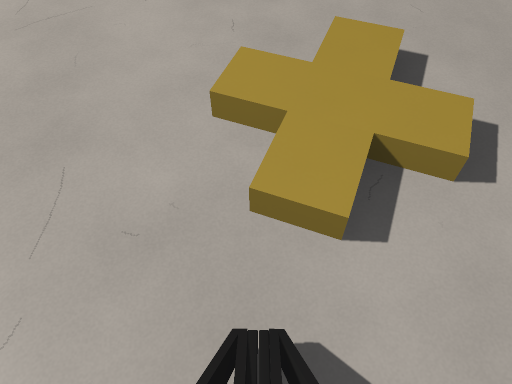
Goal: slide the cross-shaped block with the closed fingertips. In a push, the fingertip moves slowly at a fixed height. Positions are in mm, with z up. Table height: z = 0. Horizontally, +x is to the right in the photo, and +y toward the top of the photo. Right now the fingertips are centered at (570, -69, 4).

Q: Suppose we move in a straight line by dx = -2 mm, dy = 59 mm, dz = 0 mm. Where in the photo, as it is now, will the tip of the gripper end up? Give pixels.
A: (250, 136)

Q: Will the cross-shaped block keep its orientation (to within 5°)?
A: No.
